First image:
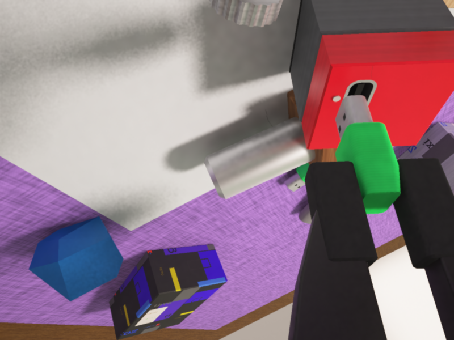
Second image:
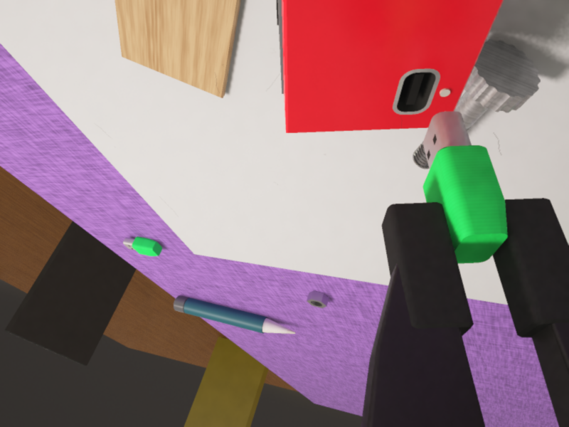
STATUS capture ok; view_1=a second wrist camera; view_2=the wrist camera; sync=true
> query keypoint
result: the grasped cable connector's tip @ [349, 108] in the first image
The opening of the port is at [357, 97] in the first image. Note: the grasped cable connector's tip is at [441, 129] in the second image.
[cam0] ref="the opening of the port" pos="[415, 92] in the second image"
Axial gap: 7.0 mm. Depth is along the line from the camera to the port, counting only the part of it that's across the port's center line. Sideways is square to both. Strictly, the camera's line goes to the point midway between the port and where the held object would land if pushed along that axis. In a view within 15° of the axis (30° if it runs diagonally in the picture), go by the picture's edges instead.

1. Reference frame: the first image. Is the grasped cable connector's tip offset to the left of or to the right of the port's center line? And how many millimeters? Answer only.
2.8 mm left

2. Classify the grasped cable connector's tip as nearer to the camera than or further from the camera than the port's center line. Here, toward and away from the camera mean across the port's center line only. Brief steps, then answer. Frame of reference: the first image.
The first image: tip at [349, 108], port at [357, 97]
The second image: tip at [441, 129], port at [415, 92]
Let g be the gap along the axis, d the offset away from the first image's camera, and s the offset to the right in the first image
s ≈ -2.8 mm
In the first image it looks 2.1 mm out along the axis: 0.76 g + 0.65 d + 0.01 s = 2.1
In the second image it looks 8.4 mm out along the axis: 0.74 g - 0.67 d + 0.04 s = 8.4
Solving: g = 7.0 mm, d = -4.9 mm
So: Nearer

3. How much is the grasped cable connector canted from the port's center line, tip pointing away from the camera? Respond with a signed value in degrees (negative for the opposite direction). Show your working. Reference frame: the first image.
If it were straight, the grasped cable connector would be seen about 51° from end-on
It's seen about 52° from end-on
Its rear end leans 52 - 51 = 1° further from the camera, so its tip points nearer to the camera
So: -1
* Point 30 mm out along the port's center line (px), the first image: [388, 192]
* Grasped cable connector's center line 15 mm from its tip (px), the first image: [363, 157]
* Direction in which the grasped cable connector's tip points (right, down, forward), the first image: [-0.04, -0.85, 0.53]
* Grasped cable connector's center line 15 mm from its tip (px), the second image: [459, 191]
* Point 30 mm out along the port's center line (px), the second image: [448, 223]
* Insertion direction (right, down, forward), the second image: [-0.04, -0.86, 0.50]
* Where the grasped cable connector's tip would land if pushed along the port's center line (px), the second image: [434, 103]
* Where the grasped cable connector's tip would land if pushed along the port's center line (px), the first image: [343, 89]

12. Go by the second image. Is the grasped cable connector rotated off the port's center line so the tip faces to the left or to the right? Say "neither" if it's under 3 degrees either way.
neither

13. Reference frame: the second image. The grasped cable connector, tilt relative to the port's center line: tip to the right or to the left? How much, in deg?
1 degree left

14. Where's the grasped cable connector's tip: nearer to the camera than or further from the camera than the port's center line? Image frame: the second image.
Further

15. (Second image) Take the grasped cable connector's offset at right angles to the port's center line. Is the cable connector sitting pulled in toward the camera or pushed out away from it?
Pushed out away from the camera, 4.7 mm.
